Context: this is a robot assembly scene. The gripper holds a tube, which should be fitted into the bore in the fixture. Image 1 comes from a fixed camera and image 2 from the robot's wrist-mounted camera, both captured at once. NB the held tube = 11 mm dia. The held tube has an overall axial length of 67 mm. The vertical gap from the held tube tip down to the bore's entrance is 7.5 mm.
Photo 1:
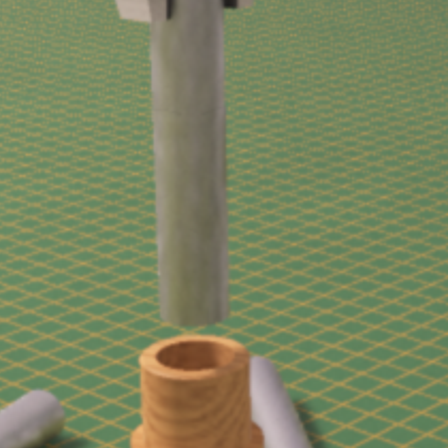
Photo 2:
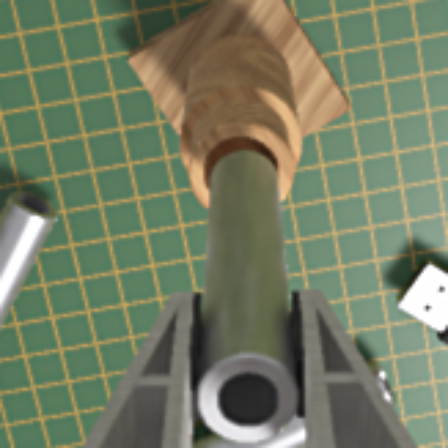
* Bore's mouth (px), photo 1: x=195, y=355
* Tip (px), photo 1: x=194, y=313
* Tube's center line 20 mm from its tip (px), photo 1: x=191, y=192
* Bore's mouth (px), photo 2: x=241, y=172
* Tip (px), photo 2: x=244, y=182
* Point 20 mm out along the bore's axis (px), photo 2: x=241, y=218
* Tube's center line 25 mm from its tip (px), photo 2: x=245, y=245
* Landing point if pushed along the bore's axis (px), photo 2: x=244, y=166
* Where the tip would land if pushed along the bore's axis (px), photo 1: x=196, y=357

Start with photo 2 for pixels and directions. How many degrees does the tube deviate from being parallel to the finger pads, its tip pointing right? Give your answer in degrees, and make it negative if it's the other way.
-0.1

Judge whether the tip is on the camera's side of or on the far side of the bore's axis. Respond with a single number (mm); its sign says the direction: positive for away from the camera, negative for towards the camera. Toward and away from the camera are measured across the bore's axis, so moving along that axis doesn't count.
-0.9

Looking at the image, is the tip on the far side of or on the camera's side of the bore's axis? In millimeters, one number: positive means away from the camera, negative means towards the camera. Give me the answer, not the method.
-0.9
